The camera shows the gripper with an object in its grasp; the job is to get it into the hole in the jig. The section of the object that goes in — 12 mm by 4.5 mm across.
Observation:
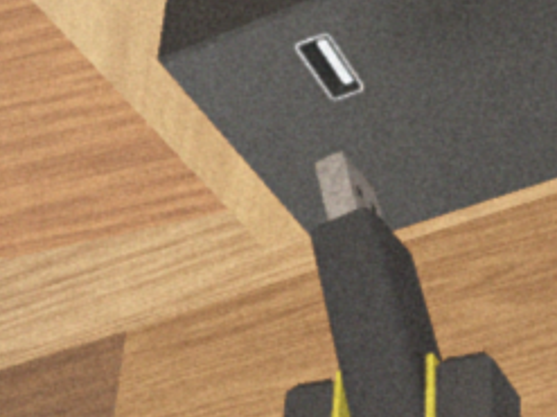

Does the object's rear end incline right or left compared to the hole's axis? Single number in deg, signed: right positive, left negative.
+10
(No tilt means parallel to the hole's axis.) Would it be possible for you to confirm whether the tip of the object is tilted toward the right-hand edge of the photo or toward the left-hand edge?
It is tilted toward the left-hand edge.
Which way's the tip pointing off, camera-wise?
Toward the camera.
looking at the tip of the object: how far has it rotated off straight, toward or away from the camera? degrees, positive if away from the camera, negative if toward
-5°
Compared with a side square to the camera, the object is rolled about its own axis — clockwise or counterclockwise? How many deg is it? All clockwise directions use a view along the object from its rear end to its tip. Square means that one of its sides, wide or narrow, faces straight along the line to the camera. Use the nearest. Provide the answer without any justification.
counterclockwise, 16°
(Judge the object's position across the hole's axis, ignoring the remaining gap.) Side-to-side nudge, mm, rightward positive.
-1.9 mm
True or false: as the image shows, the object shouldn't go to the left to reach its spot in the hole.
False
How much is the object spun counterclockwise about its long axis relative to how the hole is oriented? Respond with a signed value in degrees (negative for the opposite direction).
-1
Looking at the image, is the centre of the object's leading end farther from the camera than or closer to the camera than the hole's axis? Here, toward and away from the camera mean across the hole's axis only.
farther
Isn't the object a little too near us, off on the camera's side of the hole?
No
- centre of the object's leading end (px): (345, 175)
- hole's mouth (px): (330, 67)
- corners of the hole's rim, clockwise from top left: (296, 45), (326, 34), (362, 88), (333, 99)
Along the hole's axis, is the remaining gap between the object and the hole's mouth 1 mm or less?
no
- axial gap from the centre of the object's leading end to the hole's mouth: 19.9 mm
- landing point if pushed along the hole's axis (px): (342, 82)
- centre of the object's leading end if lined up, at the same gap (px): (331, 160)
